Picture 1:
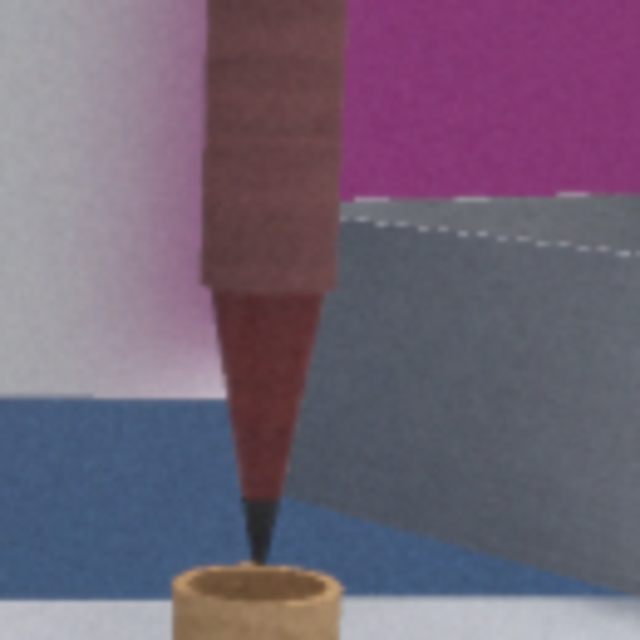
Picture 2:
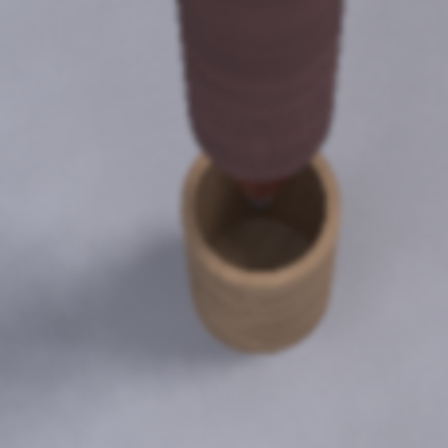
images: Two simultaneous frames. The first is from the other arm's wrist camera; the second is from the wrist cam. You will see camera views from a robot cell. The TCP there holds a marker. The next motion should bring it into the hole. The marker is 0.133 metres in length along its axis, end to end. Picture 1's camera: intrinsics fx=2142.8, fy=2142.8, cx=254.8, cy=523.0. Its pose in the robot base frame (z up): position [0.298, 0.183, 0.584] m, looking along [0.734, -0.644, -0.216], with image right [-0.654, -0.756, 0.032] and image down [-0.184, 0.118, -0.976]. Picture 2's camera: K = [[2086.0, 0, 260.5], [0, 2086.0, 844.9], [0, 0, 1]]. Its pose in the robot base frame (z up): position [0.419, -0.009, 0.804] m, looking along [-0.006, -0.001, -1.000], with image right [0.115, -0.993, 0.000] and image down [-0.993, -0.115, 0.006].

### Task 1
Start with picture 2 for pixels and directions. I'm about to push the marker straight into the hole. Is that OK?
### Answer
Yes. It's lined up and straight, so slide it straight in.
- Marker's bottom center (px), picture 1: (259, 564)
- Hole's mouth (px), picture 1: (257, 584)
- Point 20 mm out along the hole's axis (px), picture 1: (262, 436)
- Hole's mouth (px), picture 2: (260, 206)
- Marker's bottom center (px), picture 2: (260, 201)
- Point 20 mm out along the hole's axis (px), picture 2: (260, 159)
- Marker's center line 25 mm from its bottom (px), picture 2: (260, 140)
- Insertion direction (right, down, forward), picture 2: [0.00, -0.01, 1.00]
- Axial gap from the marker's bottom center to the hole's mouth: 2.8 mm
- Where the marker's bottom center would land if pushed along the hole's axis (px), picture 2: (260, 207)
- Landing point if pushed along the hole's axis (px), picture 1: (258, 585)

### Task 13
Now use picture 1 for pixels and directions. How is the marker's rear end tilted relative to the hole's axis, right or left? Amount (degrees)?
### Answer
0°
